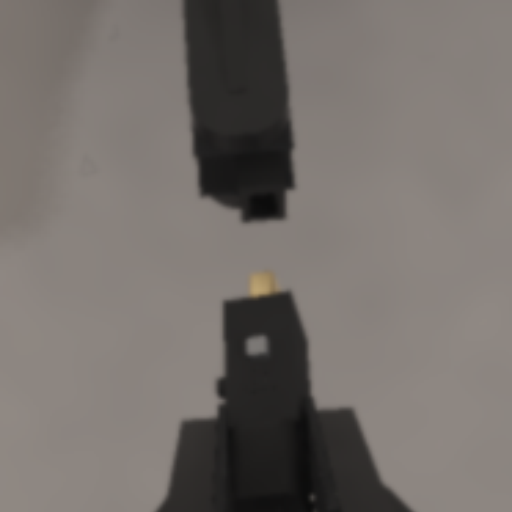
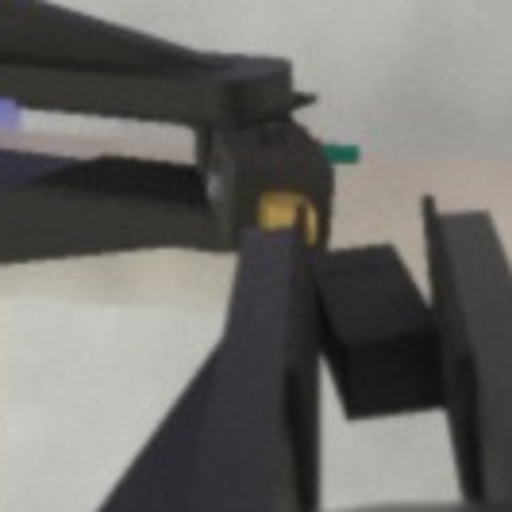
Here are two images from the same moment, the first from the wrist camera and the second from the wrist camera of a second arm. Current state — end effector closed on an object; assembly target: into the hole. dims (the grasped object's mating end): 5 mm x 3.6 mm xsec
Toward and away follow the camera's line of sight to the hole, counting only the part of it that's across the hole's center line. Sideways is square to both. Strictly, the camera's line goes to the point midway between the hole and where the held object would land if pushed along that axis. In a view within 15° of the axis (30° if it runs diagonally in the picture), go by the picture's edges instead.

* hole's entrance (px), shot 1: x=263, y=205
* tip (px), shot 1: x=264, y=282
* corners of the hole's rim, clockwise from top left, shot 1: x=247, y=195, x=276, y=192, x=278, y=216, x=250, y=218
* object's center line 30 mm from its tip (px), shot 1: x=272, y=476
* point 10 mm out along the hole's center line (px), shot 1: x=268, y=258
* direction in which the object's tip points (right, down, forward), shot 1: [0.03, -0.69, 0.73]
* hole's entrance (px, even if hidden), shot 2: x=351, y=283
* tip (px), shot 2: x=292, y=228
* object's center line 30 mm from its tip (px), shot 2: x=251, y=151
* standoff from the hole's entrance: 16.9 mm
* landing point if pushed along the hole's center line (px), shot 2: x=312, y=277
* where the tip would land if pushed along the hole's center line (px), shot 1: x=255, y=190

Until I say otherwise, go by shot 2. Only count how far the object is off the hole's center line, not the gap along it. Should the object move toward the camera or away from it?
away

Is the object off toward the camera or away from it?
toward

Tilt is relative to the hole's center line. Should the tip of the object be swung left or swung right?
It should be swung left.

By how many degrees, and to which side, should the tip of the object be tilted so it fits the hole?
2° to the left

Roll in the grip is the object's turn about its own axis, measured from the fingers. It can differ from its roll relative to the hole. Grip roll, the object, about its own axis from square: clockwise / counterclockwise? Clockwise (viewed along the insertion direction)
counterclockwise

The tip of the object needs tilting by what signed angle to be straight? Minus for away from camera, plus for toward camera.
+3°

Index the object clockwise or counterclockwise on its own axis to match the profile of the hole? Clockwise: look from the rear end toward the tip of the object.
clockwise

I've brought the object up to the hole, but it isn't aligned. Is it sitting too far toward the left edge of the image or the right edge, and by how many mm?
The left edge, 3.2 mm

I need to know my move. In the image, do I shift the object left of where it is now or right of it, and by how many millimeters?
Right of it, 3.2 mm

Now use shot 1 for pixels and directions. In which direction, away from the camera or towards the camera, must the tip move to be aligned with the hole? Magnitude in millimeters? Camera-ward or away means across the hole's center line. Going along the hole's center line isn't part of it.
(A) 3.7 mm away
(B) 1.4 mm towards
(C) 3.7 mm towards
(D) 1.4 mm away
A

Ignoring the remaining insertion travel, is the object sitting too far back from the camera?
No.
